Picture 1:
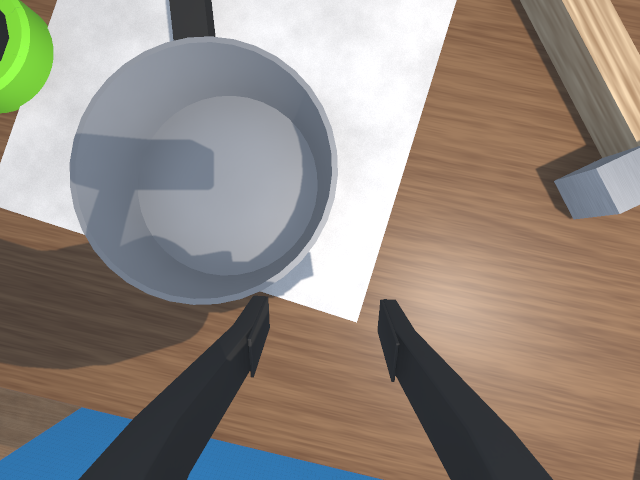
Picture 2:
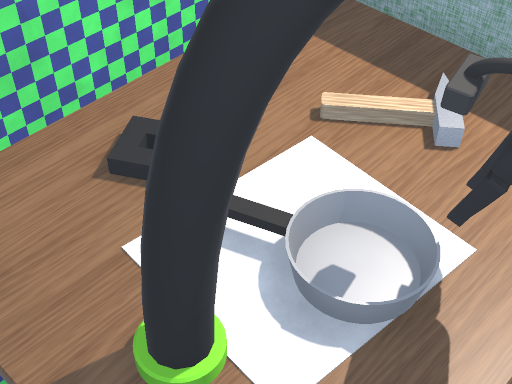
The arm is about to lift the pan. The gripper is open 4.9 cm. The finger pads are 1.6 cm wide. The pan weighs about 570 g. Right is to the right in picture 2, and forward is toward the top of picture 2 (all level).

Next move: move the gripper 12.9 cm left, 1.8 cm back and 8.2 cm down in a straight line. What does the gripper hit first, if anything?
The pan
